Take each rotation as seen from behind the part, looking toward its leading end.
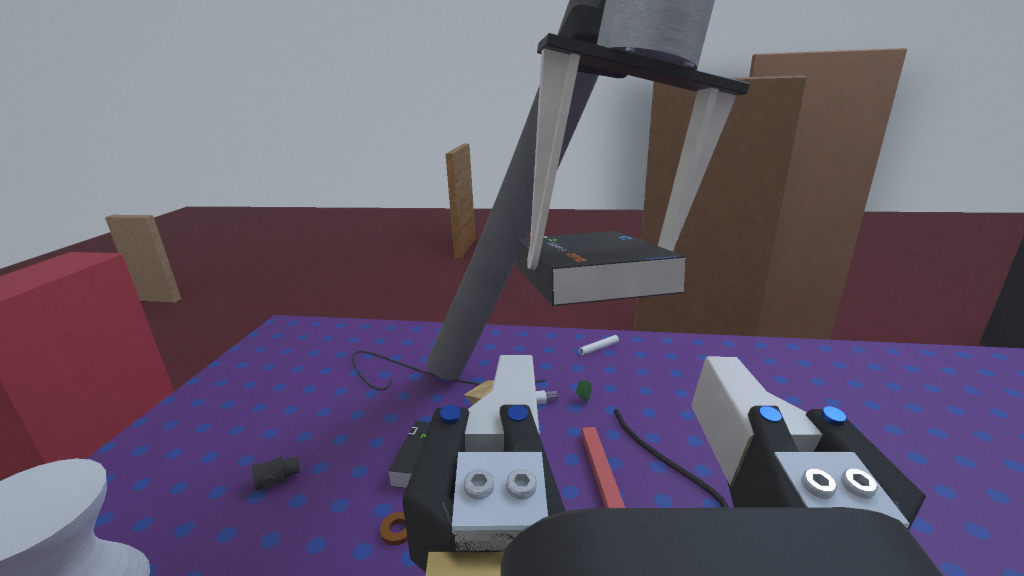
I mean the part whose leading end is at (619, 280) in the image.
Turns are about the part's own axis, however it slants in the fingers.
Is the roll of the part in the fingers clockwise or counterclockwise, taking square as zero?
Clockwise
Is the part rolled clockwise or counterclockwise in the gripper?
Clockwise
